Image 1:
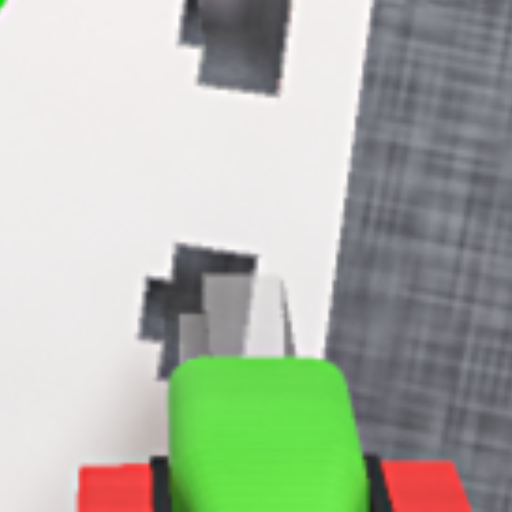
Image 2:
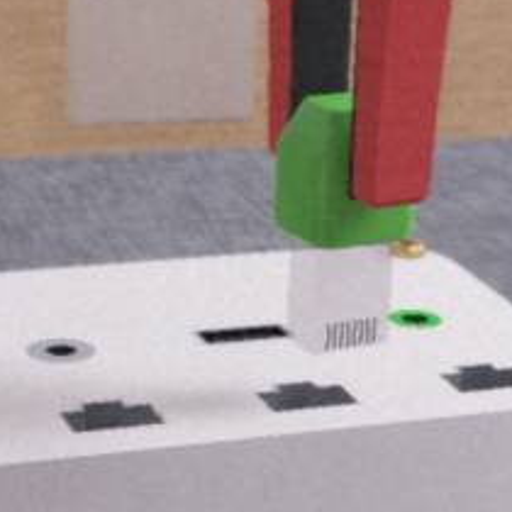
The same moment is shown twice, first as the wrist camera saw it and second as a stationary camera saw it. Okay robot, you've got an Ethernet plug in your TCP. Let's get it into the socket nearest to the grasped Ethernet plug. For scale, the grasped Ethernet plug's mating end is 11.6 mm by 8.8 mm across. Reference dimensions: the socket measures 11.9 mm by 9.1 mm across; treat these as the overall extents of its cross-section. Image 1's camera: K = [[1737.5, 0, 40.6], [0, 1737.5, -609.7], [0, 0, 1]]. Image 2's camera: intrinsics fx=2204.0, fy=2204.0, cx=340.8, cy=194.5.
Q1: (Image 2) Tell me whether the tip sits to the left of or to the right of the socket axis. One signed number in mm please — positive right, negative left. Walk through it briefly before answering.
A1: Tip at [337, 342], socket at [307, 398]
Gap along the axis ≈ 8.5 mm
Pushed straight in, it lands at [334, 402]
Its miss has a component of 26.6 px right
Scale that way ≈ 7.58 px/mm
Offset = 26.6 / 7.58 = 3.5 mm
Answer: 3.5

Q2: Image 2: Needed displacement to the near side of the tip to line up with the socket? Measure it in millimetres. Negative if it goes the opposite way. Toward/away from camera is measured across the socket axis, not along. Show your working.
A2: Image 2: tip at [337, 342], socket at [307, 398]
Image 1: tip at [244, 342], socket at [207, 317]
Let g be the gap along the axis, d the offset away from image 2's camera, and s the offset to the right in image 2
s ≈ 3.5 mm
In image 2 it looks 7.5 mm out along the axis: 0.93 g + 0.37 d = 7.5
In image 1 it looks 2.9 mm across the axis (right is positive): -0.8 d + 0.6 s = 2.9
Solving: g = 8.5 mm, d = -1.0 mm
Answer: -1.0

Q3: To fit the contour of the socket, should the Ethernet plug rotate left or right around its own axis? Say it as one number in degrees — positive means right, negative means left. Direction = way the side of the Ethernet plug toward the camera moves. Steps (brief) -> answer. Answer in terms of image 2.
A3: Across its tip, its midline runs from [298, 348] to [374, 336]
Matched to the socket, that would run from [295, 345] to [378, 338]
So it's rolled about 9° right
Answer: -9
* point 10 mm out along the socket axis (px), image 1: [214, 382]
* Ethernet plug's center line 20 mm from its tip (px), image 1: [263, 494]
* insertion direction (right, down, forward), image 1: [0.03, -0.01, 1.00]
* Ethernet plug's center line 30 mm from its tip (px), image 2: [347, 118]
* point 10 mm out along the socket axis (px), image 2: [311, 327]
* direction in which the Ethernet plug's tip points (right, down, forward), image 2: [-0.05, 0.96, 0.27]
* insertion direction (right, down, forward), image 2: [-0.05, 0.96, 0.28]
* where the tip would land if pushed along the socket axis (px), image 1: [236, 289]
